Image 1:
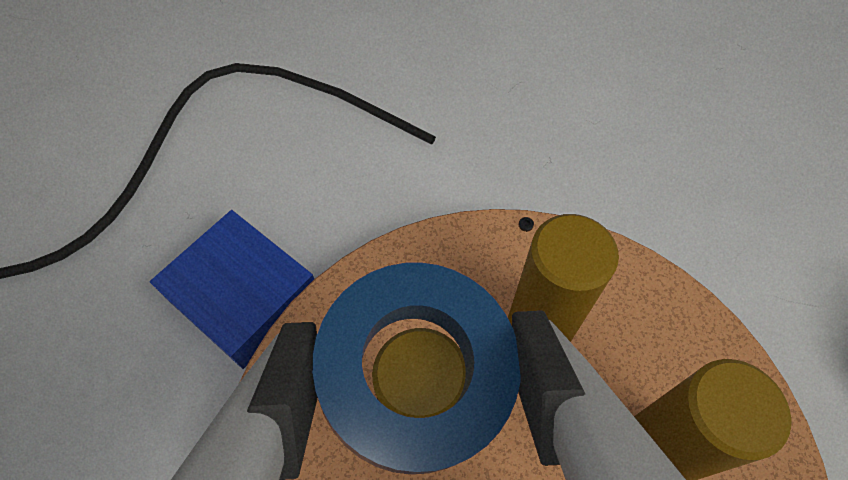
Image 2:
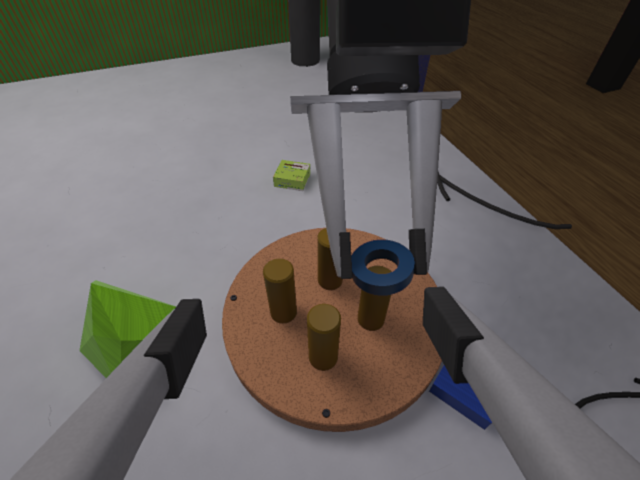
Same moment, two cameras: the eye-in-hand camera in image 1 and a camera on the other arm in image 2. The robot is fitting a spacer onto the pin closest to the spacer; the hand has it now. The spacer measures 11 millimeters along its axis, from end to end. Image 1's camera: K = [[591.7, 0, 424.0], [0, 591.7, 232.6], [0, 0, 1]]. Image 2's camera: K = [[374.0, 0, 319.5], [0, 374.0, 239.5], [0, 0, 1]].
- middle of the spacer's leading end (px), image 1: [413, 369]
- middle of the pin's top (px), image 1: [420, 371]
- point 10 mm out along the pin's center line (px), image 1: [419, 359]
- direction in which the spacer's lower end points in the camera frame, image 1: [-0.11, 0.42, 0.90]
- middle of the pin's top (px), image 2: [379, 276]
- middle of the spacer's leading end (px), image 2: [381, 271]
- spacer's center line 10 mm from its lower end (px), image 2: [381, 262]
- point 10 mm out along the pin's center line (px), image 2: [380, 268]
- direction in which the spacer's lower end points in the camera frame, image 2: [0.12, 0.72, 0.68]
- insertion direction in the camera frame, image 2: [0.00, 0.67, 0.74]
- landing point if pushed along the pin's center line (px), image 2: [380, 275]
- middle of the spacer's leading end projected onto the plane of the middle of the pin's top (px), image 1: [414, 376]
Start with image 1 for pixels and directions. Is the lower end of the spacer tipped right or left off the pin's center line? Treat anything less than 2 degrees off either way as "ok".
left
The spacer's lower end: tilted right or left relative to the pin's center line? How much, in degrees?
7 degrees left
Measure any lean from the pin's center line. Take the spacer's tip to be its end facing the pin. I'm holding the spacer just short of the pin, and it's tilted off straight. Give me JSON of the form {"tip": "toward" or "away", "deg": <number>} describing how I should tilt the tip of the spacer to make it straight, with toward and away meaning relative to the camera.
{"tip": "toward", "deg": 5}
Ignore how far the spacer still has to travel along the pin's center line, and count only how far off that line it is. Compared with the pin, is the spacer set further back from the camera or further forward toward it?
Further forward
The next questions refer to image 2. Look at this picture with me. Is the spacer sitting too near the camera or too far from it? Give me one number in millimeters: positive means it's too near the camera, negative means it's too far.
-1.4 mm
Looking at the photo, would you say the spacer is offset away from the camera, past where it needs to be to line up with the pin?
Yes
